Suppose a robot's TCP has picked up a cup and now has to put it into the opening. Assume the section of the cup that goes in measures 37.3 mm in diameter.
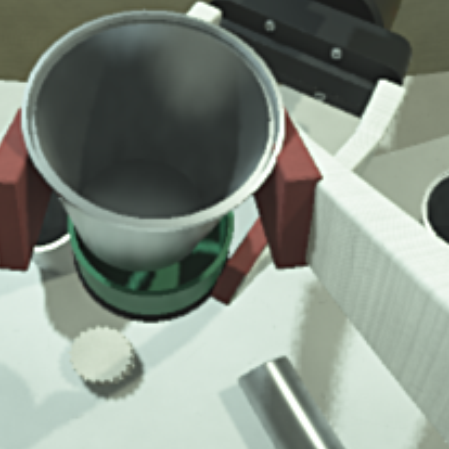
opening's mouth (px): (151, 220)
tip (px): (140, 212)
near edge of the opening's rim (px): (153, 290)
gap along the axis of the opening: 1 mm
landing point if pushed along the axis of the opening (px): (141, 214)
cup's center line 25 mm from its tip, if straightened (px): (139, 175)
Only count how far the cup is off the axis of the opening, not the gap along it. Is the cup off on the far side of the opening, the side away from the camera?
Yes
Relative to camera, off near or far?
Far
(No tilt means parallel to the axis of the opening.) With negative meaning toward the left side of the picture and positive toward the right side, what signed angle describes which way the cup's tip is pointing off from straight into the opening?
-4°
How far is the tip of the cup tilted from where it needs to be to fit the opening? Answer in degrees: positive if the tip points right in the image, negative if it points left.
-4°
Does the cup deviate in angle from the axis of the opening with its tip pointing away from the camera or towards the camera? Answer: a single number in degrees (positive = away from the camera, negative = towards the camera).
1
